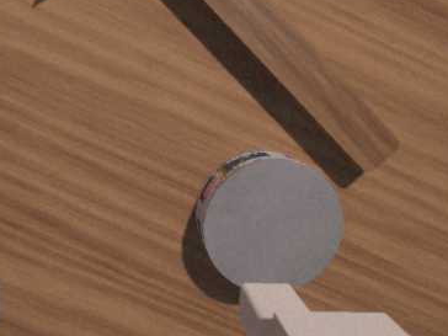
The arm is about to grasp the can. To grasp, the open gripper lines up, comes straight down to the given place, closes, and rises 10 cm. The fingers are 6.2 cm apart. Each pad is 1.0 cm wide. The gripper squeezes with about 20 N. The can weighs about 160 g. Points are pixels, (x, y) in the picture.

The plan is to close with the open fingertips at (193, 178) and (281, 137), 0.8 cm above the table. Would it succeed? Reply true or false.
false
